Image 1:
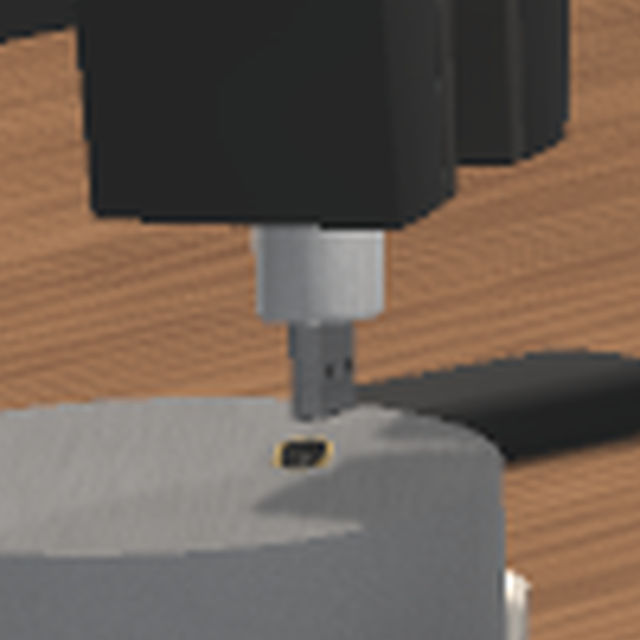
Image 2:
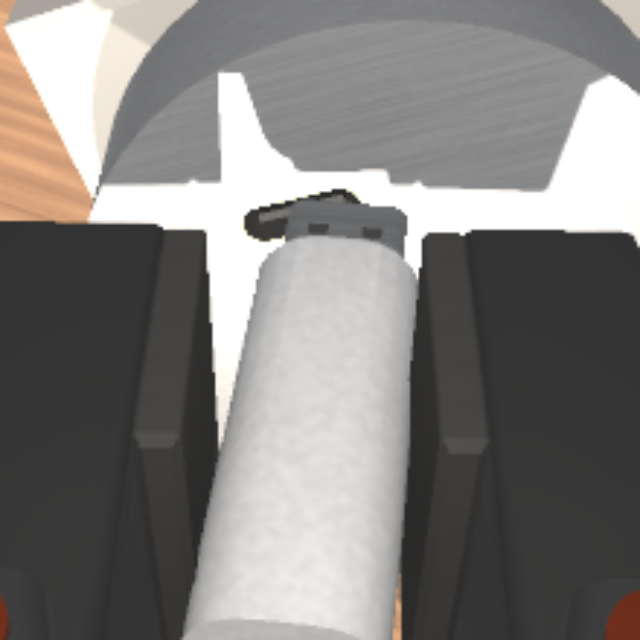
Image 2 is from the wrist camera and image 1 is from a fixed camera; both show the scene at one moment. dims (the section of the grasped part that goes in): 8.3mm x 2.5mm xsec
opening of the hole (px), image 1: [303, 454]
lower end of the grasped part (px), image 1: [323, 414]
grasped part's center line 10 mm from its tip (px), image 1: [319, 274]
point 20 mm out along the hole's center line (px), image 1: [292, 179]
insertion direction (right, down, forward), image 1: [0.04, 0.95, 0.31]
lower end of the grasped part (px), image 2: [348, 214]
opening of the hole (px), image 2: [301, 215]
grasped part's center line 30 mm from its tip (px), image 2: [297, 572]
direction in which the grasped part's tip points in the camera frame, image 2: [0.13, -0.68, 0.73]
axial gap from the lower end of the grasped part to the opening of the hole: 3.7 mm
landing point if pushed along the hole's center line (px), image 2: [348, 182]
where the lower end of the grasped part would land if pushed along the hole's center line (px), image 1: [325, 466]
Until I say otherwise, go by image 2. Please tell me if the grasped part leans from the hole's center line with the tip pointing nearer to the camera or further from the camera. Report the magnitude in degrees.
nearer, 2°
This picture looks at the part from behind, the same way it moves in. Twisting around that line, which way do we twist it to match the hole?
Counterclockwise.
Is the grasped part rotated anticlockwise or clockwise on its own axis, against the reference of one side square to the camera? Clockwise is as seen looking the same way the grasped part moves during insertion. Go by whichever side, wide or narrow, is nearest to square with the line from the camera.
anticlockwise
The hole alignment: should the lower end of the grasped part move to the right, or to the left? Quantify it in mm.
left, 3.4 mm
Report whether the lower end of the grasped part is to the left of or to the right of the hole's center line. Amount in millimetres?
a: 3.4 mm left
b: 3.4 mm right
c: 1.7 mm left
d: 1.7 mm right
b
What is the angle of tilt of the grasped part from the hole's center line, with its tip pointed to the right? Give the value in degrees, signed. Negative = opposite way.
6
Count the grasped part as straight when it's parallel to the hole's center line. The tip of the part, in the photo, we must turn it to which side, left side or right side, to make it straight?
left
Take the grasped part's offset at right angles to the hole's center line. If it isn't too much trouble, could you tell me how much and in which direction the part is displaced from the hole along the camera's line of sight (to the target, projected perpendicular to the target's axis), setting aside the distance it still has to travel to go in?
3.0 mm toward the camera
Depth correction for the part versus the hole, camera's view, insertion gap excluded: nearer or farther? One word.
farther
